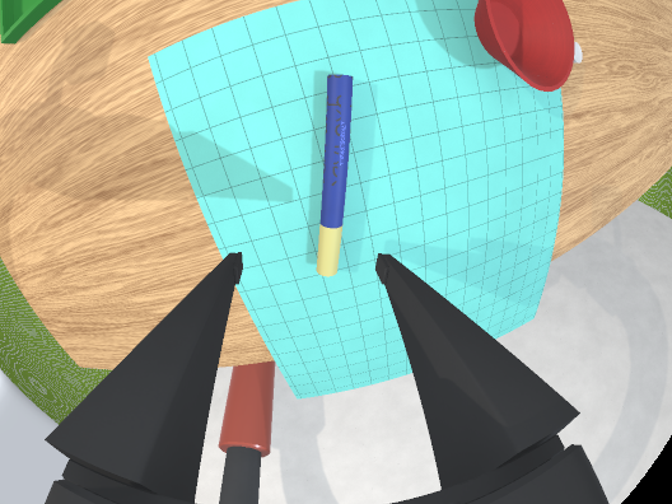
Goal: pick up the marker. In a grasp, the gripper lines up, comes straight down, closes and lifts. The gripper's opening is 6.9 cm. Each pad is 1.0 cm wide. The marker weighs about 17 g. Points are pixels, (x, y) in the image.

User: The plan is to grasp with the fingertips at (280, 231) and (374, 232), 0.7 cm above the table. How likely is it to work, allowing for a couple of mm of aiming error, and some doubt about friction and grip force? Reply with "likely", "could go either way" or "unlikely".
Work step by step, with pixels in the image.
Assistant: Way in: clear.
The fingers overlap it by 1.0 cm from their tips.
Width at the pads: 1.5 cm
Once gripped, the pads press on it head-on.
Weight: about 17 g
Center of mass: (334, 182), 3.8 cm horizontally from the middle of where it's gripped
The pads can hold that.
Answer: likely
